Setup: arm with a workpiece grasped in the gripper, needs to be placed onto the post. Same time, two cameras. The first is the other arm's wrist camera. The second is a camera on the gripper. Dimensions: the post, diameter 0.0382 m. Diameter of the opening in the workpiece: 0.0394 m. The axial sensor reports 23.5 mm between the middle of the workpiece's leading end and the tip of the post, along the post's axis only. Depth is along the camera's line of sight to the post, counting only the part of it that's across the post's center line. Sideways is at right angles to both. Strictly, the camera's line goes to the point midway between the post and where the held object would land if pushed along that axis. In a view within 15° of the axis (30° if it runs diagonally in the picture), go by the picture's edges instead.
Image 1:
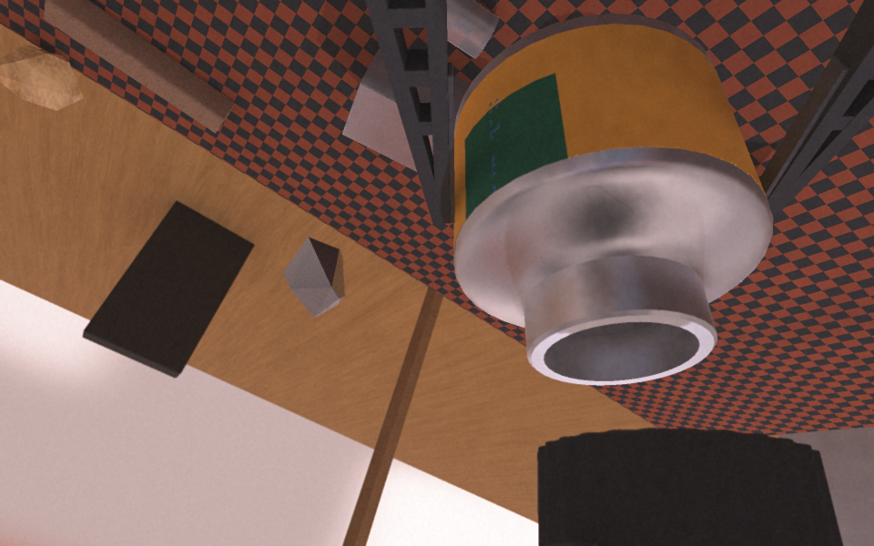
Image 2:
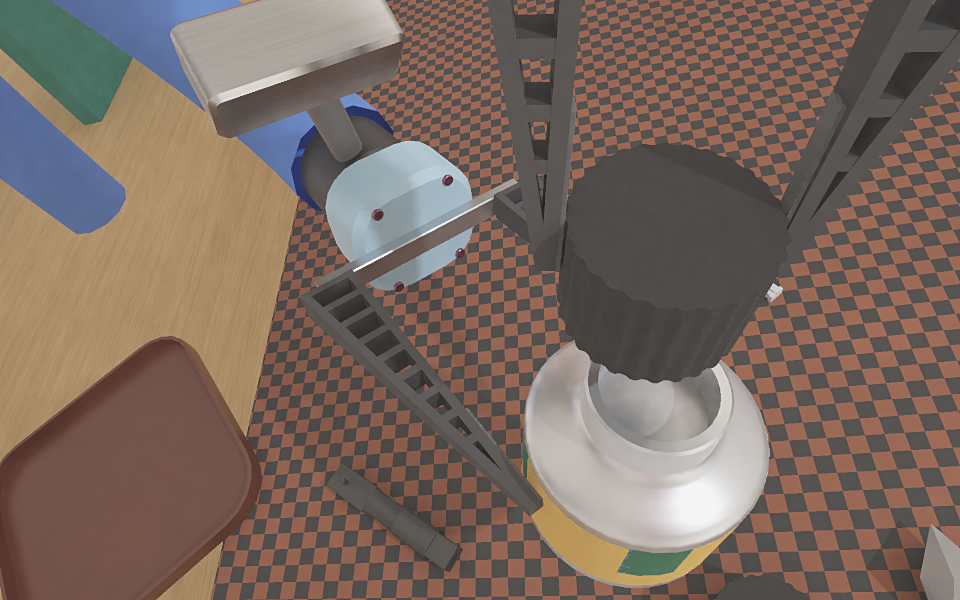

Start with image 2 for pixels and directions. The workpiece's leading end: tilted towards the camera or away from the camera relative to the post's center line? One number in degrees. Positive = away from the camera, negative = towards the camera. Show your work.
Leading end at [647, 301]
30 mm back along its center line: [674, 218]
If it were straight, that would be at [675, 209]
The difference has a component of 8.6 px towards the camera
At about 3.47 px/mm, that's 8.6 / 3.47 = 2.5 mm
Its tail end leans asin(2.5 / 30) = 5° that way, so its leading end points away from the camera
=> 5
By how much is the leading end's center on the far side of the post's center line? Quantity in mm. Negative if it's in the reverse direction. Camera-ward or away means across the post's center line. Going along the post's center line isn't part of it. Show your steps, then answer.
Image 2: leading end at [647, 301], post at [658, 386]
Image 1: leading end at [667, 457], post at [619, 355]
Let g be the gap along the axis, d the offset away from image 2's camera, and s the offset to the right in image 2
s ≈ -9.2 mm
In image 2 it looks 17.9 mm out along the axis: 0.54 g + 0.84 d + 0.05 s = 17.9
In image 1 it looks 17.8 mm out along the axis: 0.93 g - 0.07 d + 0.37 s = 17.8
Solving: g = 23.3 mm, d = 6.9 mm
=> 6.9
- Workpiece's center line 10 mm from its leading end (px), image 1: [674, 522]
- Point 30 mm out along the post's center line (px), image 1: [645, 509]
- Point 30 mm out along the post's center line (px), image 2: [685, 318]
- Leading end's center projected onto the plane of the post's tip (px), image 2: [631, 353]
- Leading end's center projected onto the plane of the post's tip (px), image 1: [641, 331]
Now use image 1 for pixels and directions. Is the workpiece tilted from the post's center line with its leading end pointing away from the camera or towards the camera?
Towards
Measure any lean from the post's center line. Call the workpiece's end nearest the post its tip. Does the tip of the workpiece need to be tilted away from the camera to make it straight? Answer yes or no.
yes
